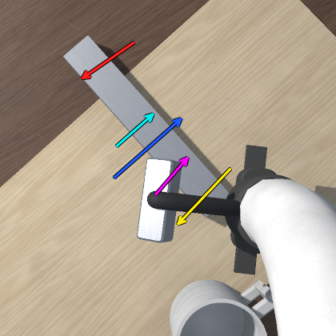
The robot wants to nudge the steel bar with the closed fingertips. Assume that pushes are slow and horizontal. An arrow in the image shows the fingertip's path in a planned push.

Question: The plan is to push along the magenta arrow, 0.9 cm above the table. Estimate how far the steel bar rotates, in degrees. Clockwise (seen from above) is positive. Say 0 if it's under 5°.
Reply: -16
